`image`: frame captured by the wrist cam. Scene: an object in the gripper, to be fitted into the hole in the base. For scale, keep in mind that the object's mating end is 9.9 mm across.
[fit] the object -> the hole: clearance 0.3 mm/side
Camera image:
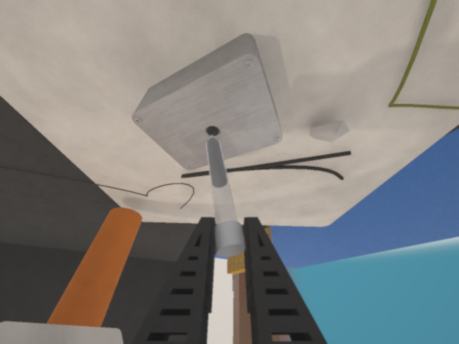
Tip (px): (211, 136)
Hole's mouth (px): (212, 132)
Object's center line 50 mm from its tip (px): (221, 189)
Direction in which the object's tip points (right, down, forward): [-0.17, -0.69, 0.70]
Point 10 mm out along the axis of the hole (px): (211, 140)
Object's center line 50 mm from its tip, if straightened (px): (203, 197)
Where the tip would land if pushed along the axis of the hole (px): (213, 124)
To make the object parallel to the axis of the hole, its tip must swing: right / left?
Right
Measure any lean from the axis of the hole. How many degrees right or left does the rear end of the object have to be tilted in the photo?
9.5° left.
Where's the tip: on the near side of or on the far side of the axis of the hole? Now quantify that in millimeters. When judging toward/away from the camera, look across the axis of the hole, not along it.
Near side, 8 mm
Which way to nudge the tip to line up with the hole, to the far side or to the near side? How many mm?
Far side, 8 mm
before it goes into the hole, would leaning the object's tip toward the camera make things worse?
no
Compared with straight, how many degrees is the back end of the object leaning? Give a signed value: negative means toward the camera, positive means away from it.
-9.7°
